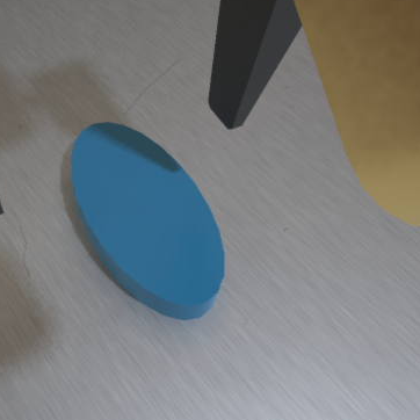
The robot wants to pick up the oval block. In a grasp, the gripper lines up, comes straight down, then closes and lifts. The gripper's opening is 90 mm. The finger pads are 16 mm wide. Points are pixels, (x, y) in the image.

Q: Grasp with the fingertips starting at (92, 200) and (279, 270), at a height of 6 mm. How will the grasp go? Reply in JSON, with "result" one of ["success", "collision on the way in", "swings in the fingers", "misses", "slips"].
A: {"result": "collision on the way in"}
